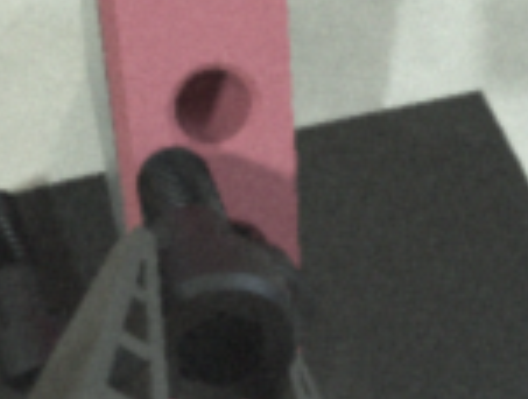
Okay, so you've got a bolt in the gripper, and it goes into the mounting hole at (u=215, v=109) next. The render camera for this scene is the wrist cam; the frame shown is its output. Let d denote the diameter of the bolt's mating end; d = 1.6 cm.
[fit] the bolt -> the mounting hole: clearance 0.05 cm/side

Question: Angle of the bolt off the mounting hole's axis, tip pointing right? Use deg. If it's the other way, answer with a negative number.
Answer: 4
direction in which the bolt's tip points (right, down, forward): [-0.15, -0.45, 0.88]
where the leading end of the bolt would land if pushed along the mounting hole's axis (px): [167, 167]
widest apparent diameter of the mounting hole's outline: 80 px
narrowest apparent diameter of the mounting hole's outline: 73 px
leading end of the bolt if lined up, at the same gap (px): [222, 119]

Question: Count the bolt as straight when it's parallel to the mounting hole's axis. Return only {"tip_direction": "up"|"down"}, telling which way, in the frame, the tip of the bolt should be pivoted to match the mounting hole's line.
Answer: {"tip_direction": "down"}

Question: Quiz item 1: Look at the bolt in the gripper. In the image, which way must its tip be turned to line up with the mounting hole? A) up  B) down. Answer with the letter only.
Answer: B

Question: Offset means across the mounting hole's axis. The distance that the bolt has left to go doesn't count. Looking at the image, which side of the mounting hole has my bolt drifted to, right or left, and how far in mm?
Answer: Left, 10.6 mm

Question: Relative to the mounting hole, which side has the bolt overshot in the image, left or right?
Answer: Left
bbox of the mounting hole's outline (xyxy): [176, 71, 253, 147]
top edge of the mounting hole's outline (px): [215, 71]
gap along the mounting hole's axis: 6.7 mm
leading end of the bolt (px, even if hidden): [173, 179]
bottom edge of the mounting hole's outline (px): [215, 147]

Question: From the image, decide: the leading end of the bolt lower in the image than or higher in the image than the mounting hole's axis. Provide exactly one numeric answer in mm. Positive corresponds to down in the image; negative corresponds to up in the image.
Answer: 12.3

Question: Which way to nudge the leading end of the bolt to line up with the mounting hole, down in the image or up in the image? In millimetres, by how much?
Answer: up, 12.3 mm
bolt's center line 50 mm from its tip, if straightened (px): [233, 300]
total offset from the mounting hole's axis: 16.2 mm
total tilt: 5°
